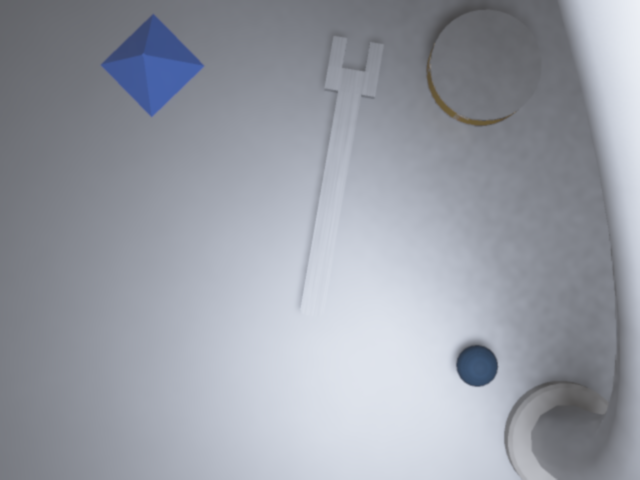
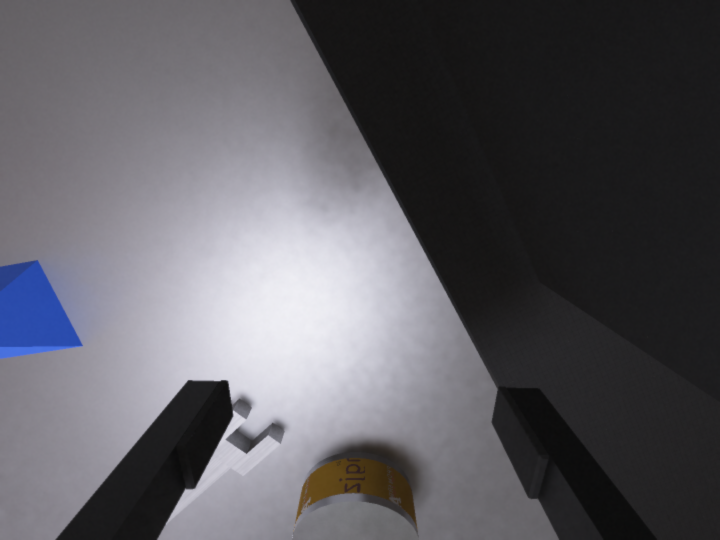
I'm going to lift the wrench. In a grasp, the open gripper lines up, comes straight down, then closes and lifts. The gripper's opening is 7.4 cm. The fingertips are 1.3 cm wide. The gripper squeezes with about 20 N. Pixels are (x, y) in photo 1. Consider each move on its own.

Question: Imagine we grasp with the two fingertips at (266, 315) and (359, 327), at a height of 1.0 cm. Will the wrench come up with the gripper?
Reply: No

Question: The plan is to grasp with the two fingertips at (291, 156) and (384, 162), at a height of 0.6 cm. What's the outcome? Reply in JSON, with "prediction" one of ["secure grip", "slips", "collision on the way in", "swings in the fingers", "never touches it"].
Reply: {"prediction": "secure grip"}

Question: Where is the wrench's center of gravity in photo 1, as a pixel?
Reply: (337, 165)

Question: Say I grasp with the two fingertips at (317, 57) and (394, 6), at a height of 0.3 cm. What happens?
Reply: A finger catches its edge, and pushes it aside.

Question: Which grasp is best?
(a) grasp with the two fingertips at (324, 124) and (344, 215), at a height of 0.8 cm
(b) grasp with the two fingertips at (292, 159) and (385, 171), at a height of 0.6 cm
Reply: (b)

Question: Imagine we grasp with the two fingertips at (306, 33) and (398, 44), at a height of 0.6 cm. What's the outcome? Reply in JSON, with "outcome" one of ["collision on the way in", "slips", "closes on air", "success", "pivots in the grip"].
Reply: {"outcome": "pivots in the grip"}

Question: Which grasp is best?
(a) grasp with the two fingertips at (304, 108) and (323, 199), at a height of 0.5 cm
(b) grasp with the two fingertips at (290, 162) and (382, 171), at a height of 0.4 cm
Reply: (b)
